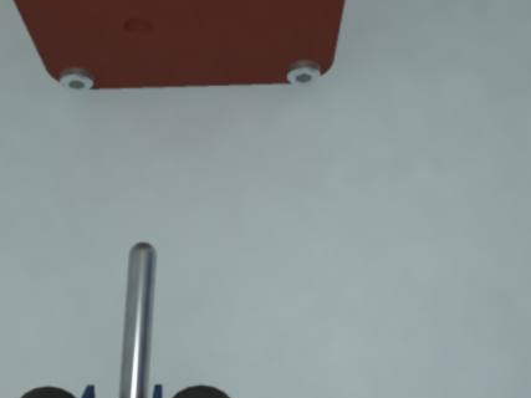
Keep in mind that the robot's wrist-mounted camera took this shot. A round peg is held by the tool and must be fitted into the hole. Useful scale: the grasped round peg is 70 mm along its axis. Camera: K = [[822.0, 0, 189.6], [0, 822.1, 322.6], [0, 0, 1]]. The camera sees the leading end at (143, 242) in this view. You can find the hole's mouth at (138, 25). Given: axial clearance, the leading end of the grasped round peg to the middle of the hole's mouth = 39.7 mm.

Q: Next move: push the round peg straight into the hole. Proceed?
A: No. Tilt the round peg's back end 3 degrees right, pivoting on its leading end. Shift the round peg 1.8 mm left. Then push it straight in.
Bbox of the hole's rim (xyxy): [123, 17, 152, 33]
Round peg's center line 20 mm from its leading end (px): (135, 362)
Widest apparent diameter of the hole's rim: 28 px
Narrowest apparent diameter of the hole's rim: 16 px
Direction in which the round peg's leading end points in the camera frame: [0.05, -0.98, 0.20]
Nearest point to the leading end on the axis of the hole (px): (132, 242)
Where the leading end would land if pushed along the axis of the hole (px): (148, 25)
